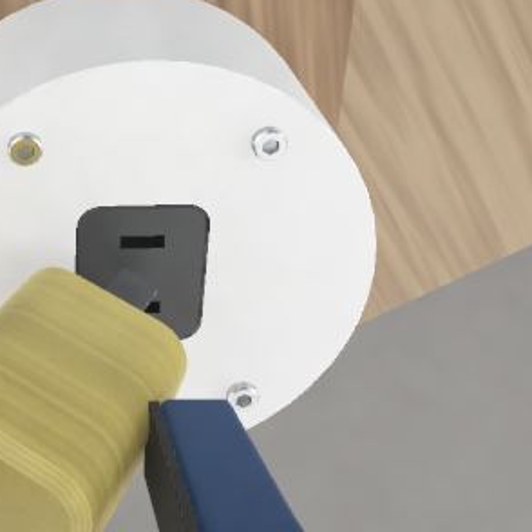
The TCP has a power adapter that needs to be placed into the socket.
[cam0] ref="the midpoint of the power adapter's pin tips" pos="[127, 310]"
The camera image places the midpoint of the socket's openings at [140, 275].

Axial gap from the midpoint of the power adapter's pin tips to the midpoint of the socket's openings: 2.1 mm
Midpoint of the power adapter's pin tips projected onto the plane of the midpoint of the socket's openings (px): [125, 302]
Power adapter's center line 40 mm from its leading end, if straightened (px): [178, 501]
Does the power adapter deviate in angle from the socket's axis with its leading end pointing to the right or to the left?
Right
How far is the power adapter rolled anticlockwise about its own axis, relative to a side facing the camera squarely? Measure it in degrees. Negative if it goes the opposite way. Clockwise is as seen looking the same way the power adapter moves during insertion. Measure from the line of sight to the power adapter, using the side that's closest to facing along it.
11
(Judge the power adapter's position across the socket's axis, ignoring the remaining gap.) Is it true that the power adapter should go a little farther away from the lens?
No
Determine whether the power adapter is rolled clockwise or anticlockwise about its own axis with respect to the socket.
Clockwise
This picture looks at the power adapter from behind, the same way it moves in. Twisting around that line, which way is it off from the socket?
Clockwise.
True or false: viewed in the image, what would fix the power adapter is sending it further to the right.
True
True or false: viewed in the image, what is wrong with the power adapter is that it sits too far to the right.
False
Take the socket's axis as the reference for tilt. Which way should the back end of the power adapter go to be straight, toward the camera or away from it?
Away from the camera, by 17°.
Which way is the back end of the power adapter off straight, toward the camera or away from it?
Toward the camera, by 17°.
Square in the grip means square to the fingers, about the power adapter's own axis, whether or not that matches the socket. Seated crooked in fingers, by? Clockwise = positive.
+18°
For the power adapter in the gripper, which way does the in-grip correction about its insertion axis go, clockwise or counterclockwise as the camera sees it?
counterclockwise
